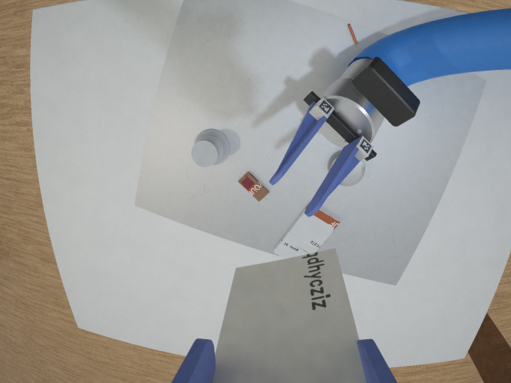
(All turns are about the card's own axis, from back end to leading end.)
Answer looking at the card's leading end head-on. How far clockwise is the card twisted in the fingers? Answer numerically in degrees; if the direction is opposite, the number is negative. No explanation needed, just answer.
14
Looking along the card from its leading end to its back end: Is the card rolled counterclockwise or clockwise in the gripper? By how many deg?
Clockwise, 14°
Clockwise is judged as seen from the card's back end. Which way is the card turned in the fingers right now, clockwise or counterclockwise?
Counterclockwise
